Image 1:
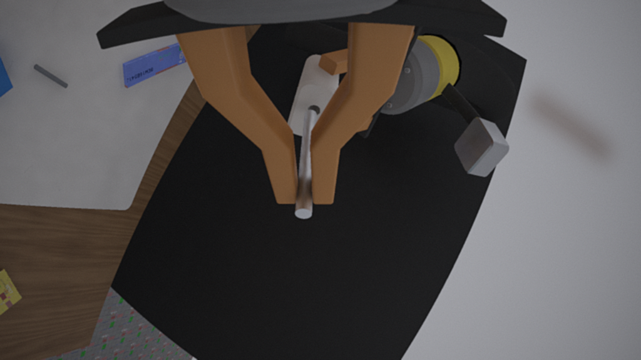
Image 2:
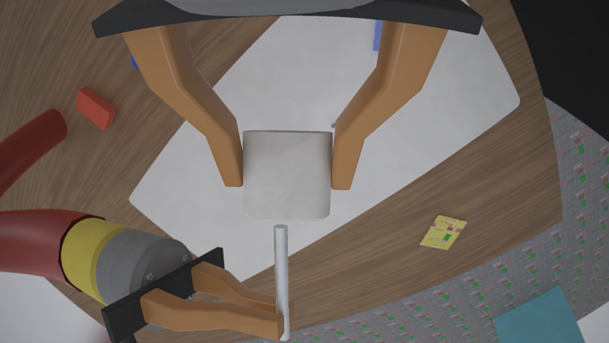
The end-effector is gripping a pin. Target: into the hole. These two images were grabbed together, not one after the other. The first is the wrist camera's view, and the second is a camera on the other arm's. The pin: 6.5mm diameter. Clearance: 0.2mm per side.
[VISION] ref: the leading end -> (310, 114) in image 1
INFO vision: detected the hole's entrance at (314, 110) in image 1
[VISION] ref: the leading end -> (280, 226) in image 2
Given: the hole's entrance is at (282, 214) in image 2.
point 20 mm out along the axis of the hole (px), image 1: (310, 131)
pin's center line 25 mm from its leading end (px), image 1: (308, 145)
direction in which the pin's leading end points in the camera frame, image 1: [0.02, -0.74, 0.67]
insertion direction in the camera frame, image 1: [0.08, -0.71, 0.70]
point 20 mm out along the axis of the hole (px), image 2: (282, 253)
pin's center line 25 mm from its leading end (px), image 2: (281, 274)
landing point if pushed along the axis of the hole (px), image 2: (280, 212)
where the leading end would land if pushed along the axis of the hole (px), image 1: (311, 108)

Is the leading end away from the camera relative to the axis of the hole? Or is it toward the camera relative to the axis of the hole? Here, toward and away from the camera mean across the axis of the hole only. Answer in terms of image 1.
toward

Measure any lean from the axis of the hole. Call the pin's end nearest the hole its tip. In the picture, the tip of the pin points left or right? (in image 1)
left

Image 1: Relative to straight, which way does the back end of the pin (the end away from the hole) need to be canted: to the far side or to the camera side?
Camera side

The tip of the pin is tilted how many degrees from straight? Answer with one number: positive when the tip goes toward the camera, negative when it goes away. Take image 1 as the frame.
+2°

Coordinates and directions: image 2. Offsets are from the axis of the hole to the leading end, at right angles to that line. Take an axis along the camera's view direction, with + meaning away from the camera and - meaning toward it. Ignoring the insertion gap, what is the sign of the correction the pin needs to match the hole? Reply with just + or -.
-

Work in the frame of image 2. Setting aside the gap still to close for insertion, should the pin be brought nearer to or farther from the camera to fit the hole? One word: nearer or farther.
nearer

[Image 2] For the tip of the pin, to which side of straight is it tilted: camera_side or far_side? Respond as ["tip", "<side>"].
["tip", "far_side"]
